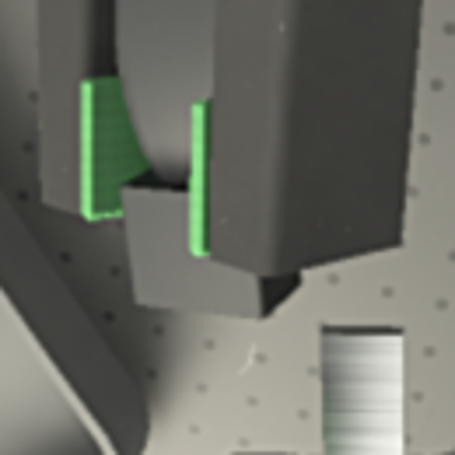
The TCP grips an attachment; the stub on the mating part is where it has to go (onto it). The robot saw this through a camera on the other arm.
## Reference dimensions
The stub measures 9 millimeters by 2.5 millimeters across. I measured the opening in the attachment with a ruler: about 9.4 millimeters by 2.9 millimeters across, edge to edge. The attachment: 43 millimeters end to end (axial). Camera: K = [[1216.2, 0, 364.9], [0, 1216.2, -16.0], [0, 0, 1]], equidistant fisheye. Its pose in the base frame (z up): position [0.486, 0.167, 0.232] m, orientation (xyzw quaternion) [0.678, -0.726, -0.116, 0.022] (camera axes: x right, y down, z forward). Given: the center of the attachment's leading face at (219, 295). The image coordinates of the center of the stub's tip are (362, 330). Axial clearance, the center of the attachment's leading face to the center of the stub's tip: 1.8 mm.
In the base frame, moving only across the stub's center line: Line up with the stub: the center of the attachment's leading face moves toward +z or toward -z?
+z

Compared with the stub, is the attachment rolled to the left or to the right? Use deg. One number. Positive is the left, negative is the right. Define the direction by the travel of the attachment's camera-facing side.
+18

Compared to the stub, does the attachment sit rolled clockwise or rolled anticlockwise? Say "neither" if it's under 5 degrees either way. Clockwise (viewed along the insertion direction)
Clockwise

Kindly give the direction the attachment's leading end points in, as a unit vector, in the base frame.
[-1.00, 0.00, 0.04]

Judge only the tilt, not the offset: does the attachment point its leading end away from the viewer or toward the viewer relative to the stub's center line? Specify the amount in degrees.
Toward, 1 degree

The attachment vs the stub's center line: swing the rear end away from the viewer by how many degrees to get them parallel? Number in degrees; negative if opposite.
-1
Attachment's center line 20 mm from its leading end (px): (200, 126)
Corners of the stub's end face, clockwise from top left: (322, 324), (403, 326), (402, 336), (319, 334)

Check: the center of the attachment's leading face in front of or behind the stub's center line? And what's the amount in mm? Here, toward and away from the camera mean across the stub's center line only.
Behind, 6.7 mm

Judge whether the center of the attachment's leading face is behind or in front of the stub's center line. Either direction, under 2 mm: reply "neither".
Behind
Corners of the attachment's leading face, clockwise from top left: (132, 304), (178, 271), (305, 285), (265, 321)

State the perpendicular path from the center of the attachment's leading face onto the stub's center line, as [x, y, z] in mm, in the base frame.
[-1.0, -16.8, 3.5]

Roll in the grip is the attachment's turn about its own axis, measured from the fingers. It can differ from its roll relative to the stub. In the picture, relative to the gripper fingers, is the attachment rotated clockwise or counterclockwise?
It's rotated counterclockwise.

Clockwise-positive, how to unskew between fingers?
+21°

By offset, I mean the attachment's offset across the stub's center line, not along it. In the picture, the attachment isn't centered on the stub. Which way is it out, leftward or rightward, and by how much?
Leftward, 15.8 mm

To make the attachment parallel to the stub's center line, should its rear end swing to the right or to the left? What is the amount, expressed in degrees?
Right, 3 degrees

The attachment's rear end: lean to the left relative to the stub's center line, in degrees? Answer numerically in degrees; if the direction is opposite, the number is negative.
+3
